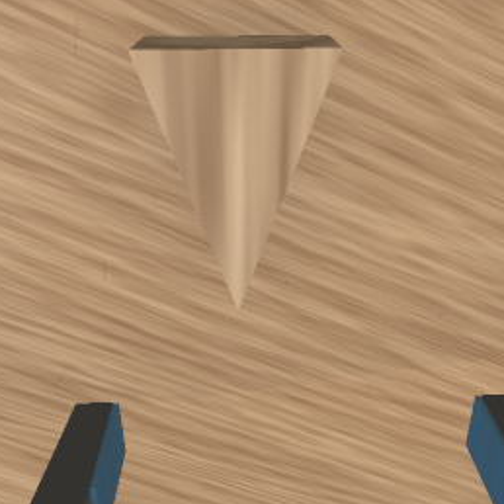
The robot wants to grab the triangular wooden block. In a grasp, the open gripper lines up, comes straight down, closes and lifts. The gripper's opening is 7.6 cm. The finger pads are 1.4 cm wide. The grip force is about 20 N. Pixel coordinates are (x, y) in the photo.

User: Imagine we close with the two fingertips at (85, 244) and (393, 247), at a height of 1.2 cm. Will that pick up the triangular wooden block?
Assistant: Yes.
